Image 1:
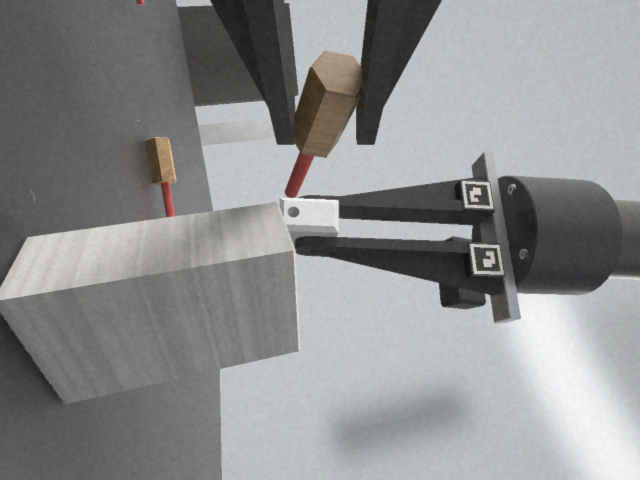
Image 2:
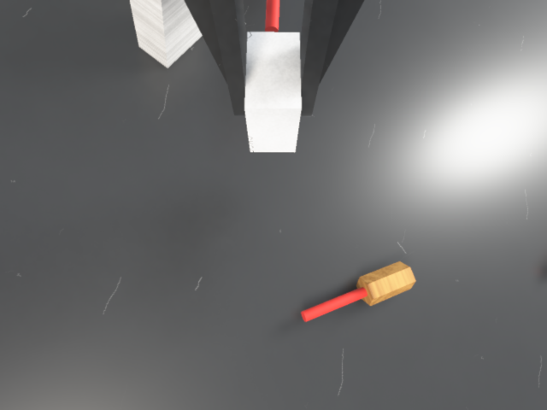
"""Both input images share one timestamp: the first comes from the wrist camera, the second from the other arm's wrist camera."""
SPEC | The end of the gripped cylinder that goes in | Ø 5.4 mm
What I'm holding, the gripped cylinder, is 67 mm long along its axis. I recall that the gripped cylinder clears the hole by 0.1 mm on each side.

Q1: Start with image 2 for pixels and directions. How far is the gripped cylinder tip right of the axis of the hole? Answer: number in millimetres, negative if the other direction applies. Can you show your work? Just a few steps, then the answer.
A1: Tip at (271, 30), hole at (273, 71)
Gap along the axis ≈ 21.7 mm
Pushed straight in, it lands at (271, 74)
Its miss has a component of 2.7 px left
Scale that way ≈ 2.59 px/mm
Offset = 2.7 / 2.59 = 1.0 mm
Final answer: -1.0

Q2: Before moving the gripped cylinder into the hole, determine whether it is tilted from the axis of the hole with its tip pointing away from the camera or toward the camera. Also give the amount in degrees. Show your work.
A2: Tip at (271, 30)
10 mm back along its center line: (272, 8)
If it were straight, that would be at (271, 11)
The difference has a component of 3.5 px toward the camera
At about 2.07 px/mm, that's 3.5 / 2.07 = 1.7 mm
Its rear end leans asin(1.7 / 10) = 10° that way, so its tip points away from the camera
Final answer: Away, 10°

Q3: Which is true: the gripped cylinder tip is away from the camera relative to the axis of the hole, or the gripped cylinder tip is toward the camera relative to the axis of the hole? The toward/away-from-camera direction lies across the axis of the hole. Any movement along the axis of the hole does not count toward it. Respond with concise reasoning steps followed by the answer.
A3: Image 2: tip at (271, 30), hole at (273, 71)
Image 1: tip at (291, 192), hole at (293, 211)
Let g be the gap along the axis, d the offset away from image 2's camera, and s the offset to the right in image 2
s ≈ -1.0 mm
In image 2 it looks 15.6 mm out along the axis: 0.77 g - 0.64 d = 15.6
In image 1 it looks -1.6 mm across the axis (right is positive): -1.0 d - 0.05 s = -1.6
Solving: g = 21.6 mm, d = 1.6 mm
Final answer: Away
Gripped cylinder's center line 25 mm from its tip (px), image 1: (304, 159)
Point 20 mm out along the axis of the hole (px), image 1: (295, 192)
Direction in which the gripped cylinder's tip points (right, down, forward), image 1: [-0.26, 0.36, 0.90]
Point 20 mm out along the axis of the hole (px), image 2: (274, 30)
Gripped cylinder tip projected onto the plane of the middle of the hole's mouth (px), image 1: (289, 213)

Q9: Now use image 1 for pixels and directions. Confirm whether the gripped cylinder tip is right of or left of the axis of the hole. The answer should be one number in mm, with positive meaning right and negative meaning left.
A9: -1.7

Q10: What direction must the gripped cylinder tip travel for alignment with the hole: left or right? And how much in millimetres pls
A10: Right, 1.7 mm
